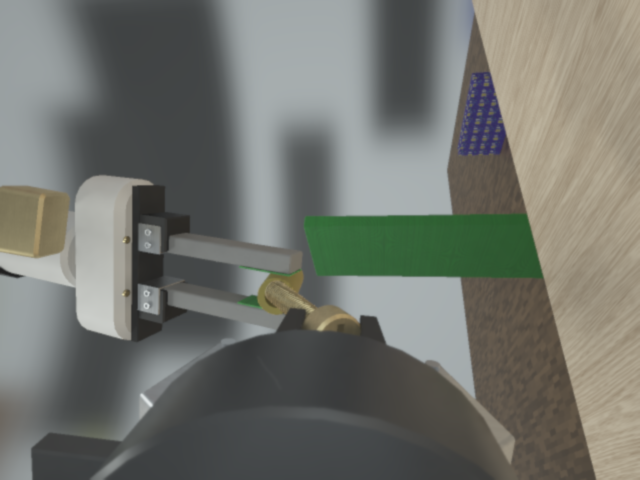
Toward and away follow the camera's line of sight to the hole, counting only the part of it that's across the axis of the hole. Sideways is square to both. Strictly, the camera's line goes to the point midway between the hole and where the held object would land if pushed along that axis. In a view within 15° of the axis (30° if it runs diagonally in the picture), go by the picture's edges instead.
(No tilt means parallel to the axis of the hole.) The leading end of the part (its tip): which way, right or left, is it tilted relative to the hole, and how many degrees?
Left, 28°
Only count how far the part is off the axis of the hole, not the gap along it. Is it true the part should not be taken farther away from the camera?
No
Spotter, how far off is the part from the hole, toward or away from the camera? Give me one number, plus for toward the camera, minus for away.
+4.1 mm
